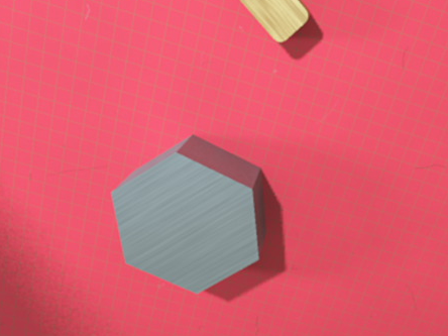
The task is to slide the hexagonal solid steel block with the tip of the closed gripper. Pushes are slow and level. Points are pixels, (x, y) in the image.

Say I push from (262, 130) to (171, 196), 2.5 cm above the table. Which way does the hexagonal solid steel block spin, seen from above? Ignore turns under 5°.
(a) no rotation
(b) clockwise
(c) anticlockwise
c
